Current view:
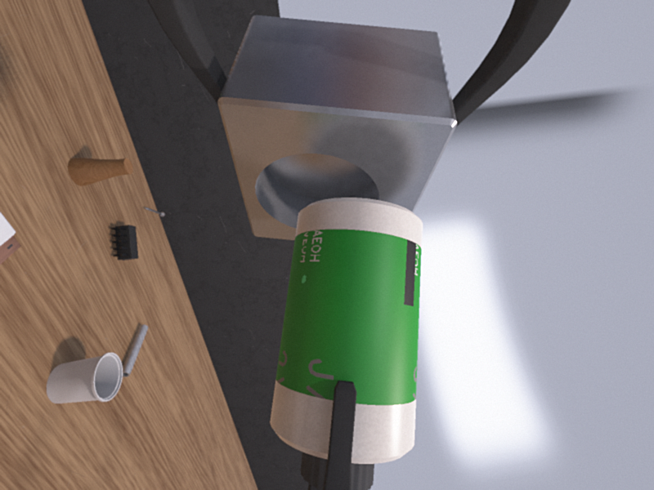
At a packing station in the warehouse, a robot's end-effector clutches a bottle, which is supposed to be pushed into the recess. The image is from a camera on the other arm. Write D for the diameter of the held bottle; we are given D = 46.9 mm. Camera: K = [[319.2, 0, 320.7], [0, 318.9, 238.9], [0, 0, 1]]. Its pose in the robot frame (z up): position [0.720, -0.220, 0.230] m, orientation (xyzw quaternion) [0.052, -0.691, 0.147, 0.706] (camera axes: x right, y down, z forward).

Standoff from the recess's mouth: 0.0135 m
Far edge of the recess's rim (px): (317, 232)
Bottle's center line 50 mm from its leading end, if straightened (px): (354, 352)
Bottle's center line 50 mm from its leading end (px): (347, 354)
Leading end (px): (359, 218)
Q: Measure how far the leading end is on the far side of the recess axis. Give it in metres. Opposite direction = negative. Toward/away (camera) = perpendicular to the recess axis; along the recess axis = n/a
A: -0.0074
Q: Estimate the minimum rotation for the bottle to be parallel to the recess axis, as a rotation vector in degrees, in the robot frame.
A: [1, -4, -17]
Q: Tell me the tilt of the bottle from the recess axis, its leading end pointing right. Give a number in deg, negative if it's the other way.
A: 1.4
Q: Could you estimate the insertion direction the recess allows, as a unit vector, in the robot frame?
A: [-0.26, -0.94, 0.22]
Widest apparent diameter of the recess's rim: 125 px
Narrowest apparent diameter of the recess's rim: 78 px
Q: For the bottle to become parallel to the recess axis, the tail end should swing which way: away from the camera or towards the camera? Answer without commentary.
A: Towards
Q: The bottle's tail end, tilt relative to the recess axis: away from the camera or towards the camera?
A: Away
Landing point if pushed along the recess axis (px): (360, 191)
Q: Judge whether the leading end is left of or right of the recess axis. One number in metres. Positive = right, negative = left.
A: 0.0177
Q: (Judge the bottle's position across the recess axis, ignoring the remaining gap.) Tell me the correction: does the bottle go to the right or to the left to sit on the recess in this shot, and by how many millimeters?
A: To the left, 17.7 millimeters
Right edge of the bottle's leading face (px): (415, 224)
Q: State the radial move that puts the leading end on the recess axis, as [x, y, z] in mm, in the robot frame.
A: [-7.5, -2.0, -17.5]
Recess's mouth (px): (316, 199)
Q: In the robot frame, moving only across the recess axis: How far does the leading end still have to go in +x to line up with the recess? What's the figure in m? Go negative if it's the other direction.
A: -0.0075
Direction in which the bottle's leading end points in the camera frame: [0.11, -0.97, 0.23]
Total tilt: 17.5 degrees
